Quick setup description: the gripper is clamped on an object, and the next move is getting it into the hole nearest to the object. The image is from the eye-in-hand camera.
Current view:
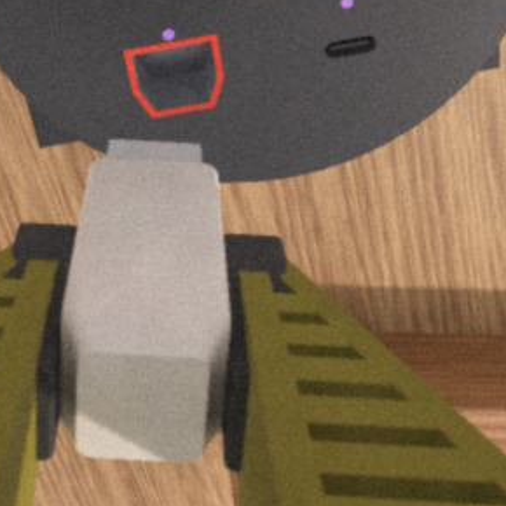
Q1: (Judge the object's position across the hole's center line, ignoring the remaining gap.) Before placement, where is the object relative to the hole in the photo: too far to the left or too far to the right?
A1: It's too far to the left.
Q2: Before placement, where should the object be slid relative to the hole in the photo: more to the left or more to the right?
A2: It should be slid more to the right.
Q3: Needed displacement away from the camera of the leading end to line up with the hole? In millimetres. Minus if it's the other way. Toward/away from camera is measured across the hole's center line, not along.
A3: 0.0
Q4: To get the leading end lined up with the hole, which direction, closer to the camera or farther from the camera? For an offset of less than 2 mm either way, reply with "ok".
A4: ok
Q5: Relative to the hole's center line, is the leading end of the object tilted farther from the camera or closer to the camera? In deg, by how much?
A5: farther, 8 degrees
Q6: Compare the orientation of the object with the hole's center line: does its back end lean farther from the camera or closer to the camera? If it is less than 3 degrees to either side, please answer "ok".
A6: closer
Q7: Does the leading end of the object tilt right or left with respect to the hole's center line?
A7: right
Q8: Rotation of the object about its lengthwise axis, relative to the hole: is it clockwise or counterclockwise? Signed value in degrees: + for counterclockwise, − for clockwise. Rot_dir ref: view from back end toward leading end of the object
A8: -13
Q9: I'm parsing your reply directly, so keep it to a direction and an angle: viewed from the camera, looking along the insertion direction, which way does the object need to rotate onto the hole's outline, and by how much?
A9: counterclockwise 13°
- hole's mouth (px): [176, 78]
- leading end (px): [153, 176]
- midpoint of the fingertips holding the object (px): [148, 269]
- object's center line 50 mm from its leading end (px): [141, 406]
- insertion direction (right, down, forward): [-0.04, -0.48, 0.88]
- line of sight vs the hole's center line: 30 degrees
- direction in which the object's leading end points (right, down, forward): [0.03, -0.35, 0.94]
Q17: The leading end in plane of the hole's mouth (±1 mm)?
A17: no
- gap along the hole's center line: 28.6 mm
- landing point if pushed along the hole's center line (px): [146, 81]
